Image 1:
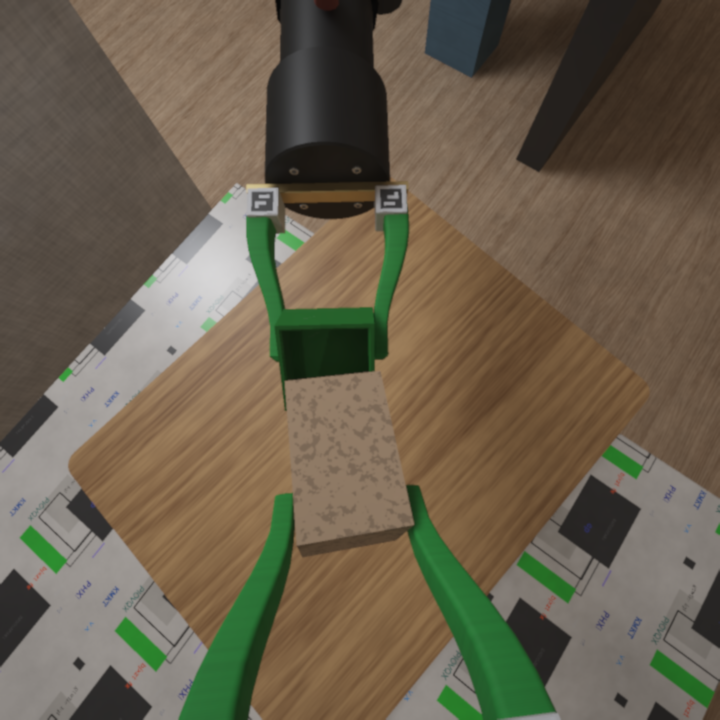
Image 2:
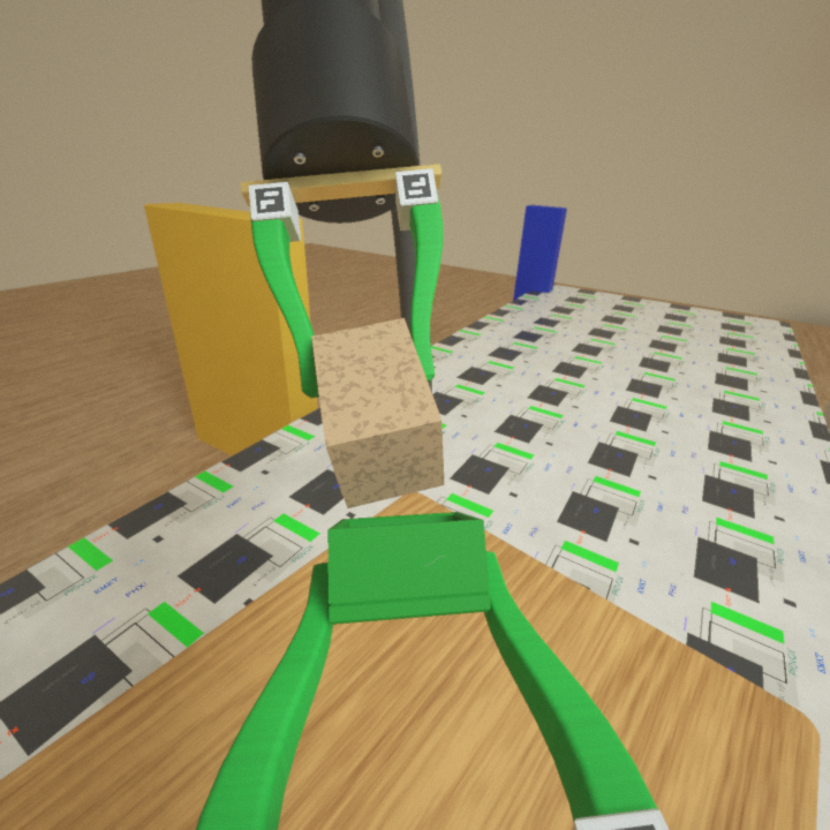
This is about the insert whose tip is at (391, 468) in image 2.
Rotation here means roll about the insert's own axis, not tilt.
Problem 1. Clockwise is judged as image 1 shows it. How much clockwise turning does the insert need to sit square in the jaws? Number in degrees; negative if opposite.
-1.5
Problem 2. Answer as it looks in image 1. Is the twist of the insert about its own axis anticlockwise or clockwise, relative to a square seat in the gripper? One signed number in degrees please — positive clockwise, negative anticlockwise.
1.5
